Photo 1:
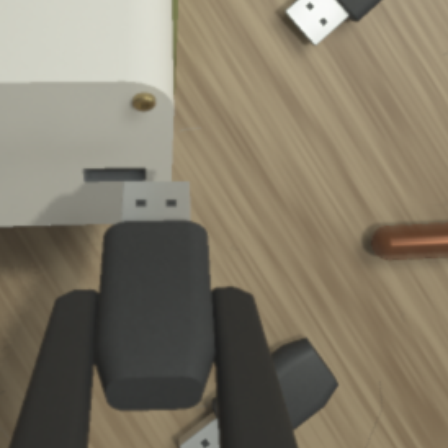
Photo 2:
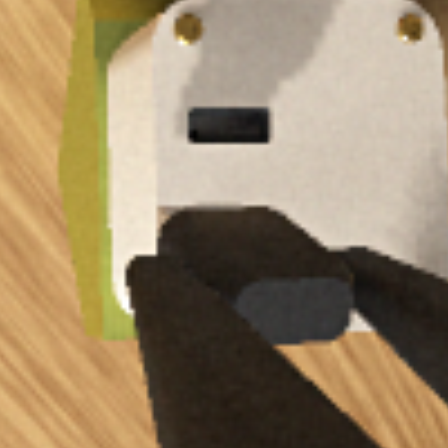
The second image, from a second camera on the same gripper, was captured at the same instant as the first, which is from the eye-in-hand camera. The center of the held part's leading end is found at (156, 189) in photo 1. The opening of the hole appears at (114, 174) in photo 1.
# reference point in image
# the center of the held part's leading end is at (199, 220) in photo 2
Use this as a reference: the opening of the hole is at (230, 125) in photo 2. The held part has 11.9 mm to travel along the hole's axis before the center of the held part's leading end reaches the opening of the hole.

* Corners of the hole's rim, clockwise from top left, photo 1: (82, 168), (146, 167), (146, 181), (83, 182)
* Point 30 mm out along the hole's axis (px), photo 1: (110, 322)
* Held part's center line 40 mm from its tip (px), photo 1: (154, 386)
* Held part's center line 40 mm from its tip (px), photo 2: (291, 308)
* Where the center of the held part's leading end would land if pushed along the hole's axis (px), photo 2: (179, 222)
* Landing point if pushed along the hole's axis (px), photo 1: (156, 134)
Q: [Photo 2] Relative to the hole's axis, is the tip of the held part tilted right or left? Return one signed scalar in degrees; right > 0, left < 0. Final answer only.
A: -1
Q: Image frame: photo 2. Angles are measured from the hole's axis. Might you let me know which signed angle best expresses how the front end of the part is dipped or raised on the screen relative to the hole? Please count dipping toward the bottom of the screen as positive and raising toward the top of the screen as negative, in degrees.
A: -16°
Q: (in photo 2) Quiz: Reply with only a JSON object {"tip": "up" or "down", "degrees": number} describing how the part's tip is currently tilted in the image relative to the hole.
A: {"tip": "up", "degrees": 16}
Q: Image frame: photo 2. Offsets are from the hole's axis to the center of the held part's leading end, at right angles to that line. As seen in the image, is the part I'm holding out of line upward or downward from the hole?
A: downward
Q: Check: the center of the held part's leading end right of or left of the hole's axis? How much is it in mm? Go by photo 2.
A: Left, 7.9 mm
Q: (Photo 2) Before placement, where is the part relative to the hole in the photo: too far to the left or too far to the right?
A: It's too far to the left.
